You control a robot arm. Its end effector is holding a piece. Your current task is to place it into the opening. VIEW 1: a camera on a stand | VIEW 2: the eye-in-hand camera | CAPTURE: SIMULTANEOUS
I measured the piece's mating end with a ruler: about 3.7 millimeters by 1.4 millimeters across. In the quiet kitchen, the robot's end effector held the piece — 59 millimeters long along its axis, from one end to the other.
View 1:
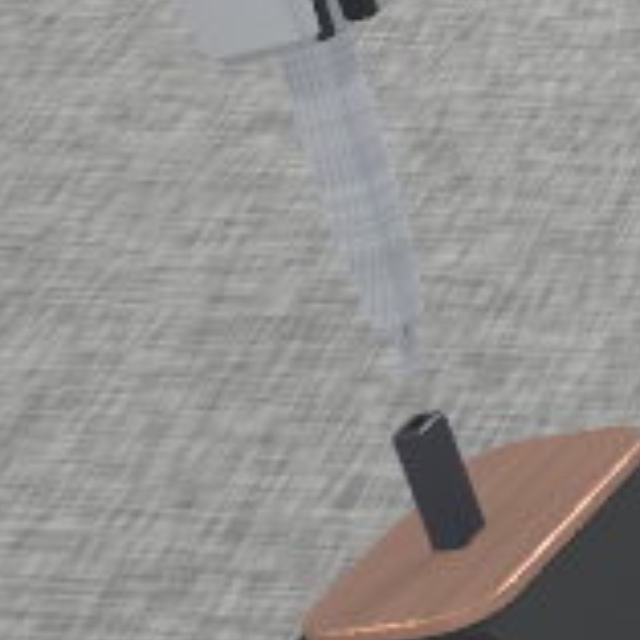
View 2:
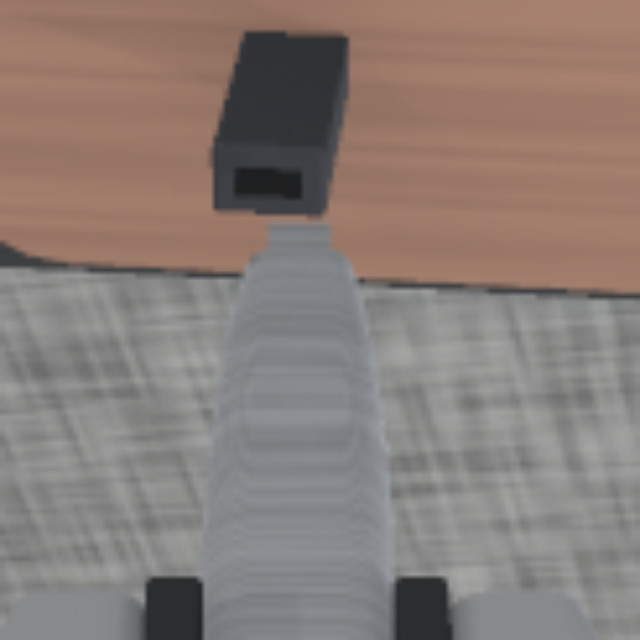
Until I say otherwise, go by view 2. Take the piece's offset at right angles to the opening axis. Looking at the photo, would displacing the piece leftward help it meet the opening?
Yes
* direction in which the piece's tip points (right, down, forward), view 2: [0.00, -0.38, 0.93]
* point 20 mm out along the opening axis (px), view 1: (363, 278)
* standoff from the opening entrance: 4.9 mm
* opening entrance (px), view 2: (268, 183)
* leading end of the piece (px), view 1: (416, 379)
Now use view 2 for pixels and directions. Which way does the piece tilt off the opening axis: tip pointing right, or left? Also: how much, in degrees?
5° left
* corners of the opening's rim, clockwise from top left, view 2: (233, 166), (303, 170), (302, 199), (233, 195)
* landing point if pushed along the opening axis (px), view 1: (429, 414)
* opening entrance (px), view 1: (417, 422)
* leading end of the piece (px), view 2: (299, 233)
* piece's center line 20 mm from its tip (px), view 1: (370, 229)
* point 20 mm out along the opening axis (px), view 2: (228, 354)
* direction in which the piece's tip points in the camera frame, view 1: [0.28, 0.94, 0.21]
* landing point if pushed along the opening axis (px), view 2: (307, 194)
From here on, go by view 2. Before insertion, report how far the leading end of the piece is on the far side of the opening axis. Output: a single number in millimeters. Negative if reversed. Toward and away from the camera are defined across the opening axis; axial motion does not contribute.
0.2
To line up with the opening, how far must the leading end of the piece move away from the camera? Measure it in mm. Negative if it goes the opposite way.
-0.2
